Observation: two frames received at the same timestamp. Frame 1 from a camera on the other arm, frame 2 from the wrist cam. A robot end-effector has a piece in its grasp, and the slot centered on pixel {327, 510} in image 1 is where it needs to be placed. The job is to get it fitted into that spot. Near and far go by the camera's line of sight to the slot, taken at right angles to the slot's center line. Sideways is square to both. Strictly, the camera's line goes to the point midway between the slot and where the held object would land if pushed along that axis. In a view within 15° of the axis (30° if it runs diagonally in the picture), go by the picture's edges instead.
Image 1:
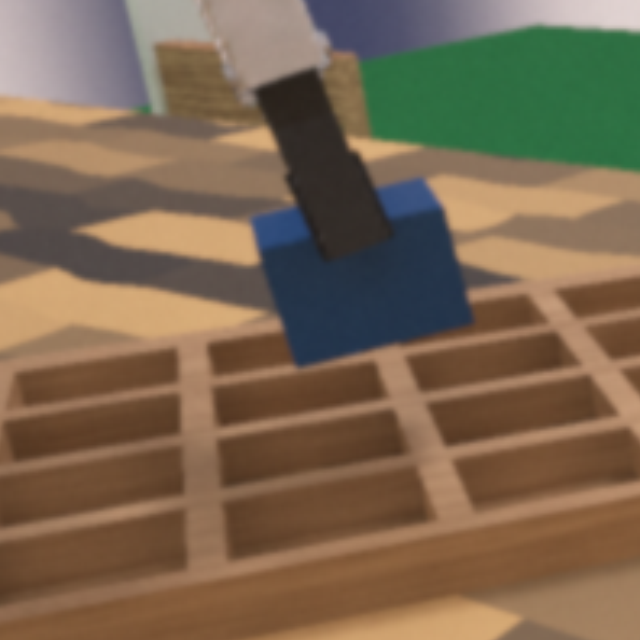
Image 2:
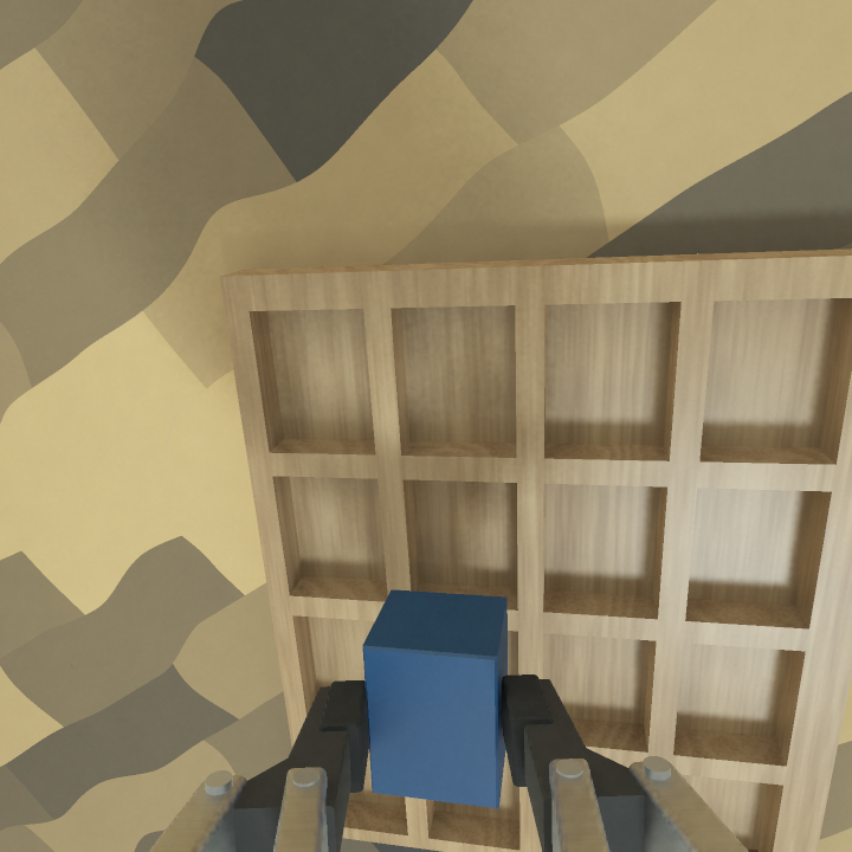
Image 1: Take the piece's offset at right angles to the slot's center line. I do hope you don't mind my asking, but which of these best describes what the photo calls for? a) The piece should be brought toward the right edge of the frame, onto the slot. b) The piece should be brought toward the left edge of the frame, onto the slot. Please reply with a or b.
b
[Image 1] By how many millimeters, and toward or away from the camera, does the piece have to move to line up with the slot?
38 mm toward the camera.
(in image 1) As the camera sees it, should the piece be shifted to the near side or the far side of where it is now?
the near side
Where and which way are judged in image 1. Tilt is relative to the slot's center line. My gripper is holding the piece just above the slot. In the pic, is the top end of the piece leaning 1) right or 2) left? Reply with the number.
2
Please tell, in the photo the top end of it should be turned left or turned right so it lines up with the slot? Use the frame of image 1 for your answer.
right
